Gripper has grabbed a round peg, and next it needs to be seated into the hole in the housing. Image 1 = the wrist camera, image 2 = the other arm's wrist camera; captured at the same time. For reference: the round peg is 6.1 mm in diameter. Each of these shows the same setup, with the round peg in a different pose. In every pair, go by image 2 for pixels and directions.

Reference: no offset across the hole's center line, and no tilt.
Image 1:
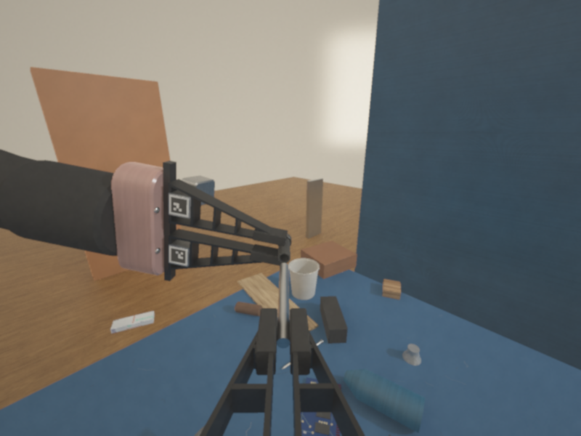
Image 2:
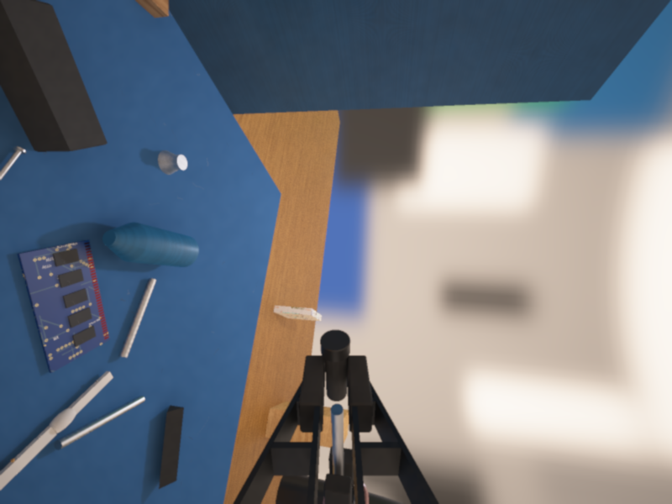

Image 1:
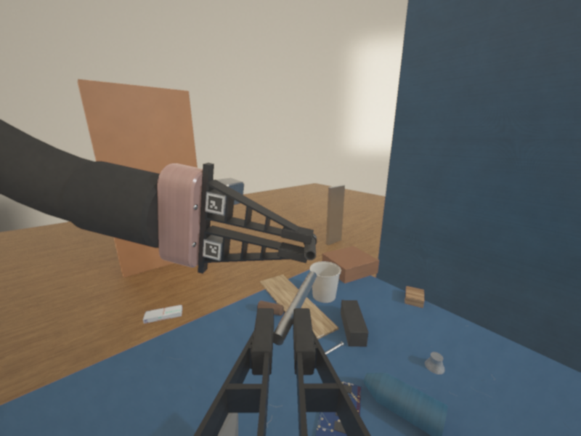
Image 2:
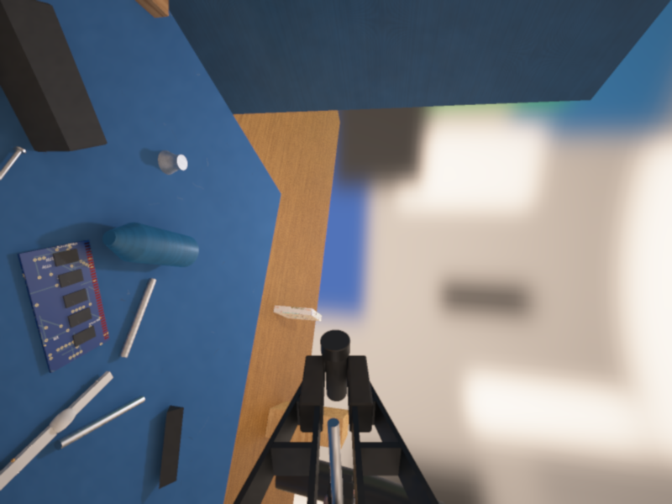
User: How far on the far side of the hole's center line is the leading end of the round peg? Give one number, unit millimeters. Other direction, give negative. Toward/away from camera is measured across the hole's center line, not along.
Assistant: 1.9
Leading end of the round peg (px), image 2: (333, 422)
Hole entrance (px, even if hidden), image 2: (336, 392)
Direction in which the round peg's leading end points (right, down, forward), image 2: [-0.05, -0.98, -0.20]
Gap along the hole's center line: 24.6 mm
